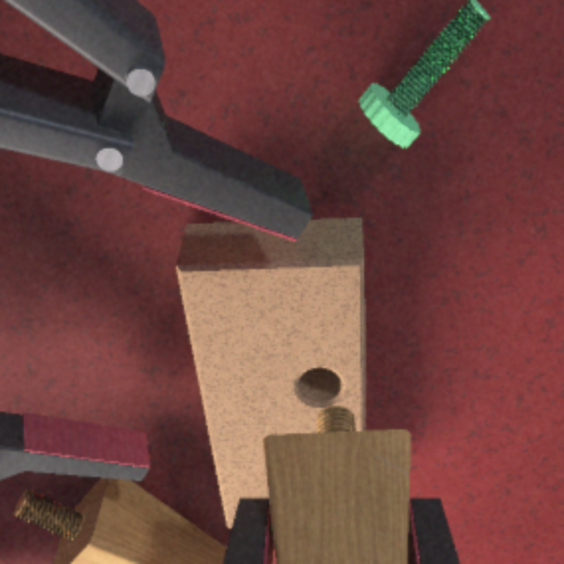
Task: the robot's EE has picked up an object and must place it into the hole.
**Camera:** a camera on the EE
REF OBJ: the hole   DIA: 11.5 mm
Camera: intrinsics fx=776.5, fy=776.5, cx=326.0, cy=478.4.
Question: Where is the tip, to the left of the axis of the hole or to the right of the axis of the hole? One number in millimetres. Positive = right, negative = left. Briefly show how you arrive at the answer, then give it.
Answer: Tip at (335, 418), hole at (319, 387)
Gap along the axis ≈ 11.3 mm
Pushed straight in, it lands at (335, 389)
Its miss has a component of 15.7 px right
Scale that way ≈ 3.83 px/mm
Offset = 15.7 / 3.83 = 4.1 mm
Answer: 4.1
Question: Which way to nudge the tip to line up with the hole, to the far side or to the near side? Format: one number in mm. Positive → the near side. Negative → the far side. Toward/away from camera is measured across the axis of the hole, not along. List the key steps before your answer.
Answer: Tip at (335, 418), hole at (319, 387)
Gap along the axis ≈ 11.3 mm
Pushed straight in, it lands at (335, 389)
Its miss has a component of 2.3 px to the far side
Scale that way ≈ 3.01 px/mm
Offset = 2.3 / 3.01 = 0.8 mm
Answer: 0.8
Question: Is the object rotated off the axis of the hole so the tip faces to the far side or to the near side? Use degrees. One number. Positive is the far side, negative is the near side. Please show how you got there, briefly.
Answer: If it were straight, the object would be seen about 41° from end-on
It's seen about 47° from end-on
Its back end leans 47 - 41 = 6° to the far side, so its tip points to the near side
Answer: -6
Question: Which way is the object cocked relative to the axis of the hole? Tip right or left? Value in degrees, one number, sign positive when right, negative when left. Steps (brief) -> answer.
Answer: Tip at (335, 418)
30 mm back along its center line: (339, 514)
If it were straight, that would be at (336, 505)
The difference has a component of 2.9 px right
At about 4.43 px/mm, that's 2.9 / 4.43 = 0.7 mm
Its back end leans asin(0.7 / 30) = 1° that way, so its tip points left
Answer: -1
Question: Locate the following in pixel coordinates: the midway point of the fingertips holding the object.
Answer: (339, 519)
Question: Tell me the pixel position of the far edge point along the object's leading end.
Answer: (335, 430)
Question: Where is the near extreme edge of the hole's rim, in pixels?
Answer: (319, 370)
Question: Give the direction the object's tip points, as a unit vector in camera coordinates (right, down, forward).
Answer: [-0.02, -0.78, 0.62]
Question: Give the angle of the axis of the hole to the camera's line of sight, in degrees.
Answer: 38°
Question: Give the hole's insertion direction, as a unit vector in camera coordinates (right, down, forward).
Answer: [0.00, -0.71, 0.71]
